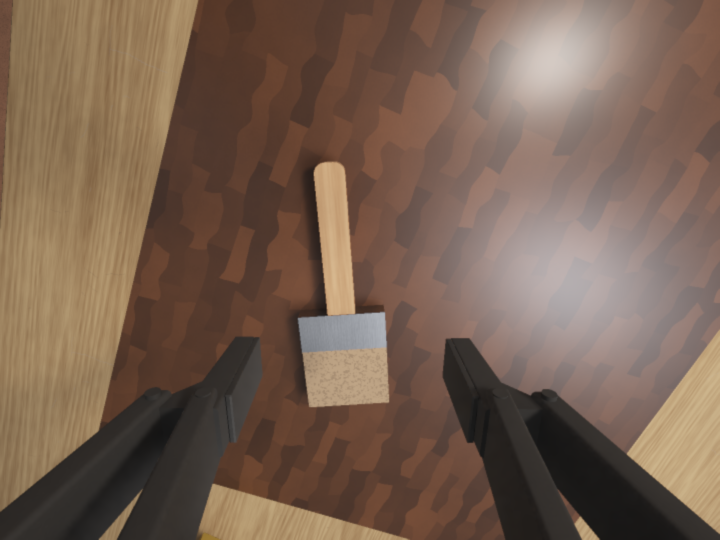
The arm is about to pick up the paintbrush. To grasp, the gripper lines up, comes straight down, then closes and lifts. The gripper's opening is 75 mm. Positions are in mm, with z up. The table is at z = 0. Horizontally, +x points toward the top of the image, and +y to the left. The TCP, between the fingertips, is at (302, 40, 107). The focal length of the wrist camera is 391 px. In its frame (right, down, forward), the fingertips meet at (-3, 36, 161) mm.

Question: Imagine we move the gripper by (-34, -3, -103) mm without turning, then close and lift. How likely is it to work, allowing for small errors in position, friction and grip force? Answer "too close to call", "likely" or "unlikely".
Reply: too close to call

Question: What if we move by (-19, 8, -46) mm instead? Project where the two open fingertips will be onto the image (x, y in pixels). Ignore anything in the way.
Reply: (269, 342) and (408, 343)

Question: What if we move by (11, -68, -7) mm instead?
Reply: (426, 323) and (602, 324)

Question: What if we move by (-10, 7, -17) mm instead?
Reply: (256, 356) and (419, 357)

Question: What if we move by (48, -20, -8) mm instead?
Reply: (306, 237) and (496, 239)
